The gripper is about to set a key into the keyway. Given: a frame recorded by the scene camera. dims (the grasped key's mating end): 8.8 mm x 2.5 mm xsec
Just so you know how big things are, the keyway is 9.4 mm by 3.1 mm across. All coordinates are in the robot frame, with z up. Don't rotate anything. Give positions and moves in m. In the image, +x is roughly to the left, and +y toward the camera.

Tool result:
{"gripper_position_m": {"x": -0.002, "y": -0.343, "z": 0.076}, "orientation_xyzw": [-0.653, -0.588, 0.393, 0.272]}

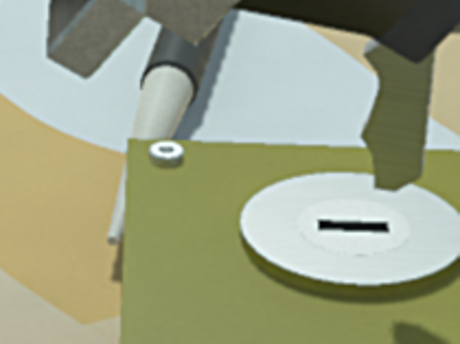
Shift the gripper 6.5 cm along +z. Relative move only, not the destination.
{"x": 0.000, "y": 0.000, "z": 0.065}

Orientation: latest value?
[-0.653, -0.588, 0.393, 0.272]

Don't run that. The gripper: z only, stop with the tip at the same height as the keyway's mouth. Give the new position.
{"x": -0.002, "y": -0.343, "z": 0.064}
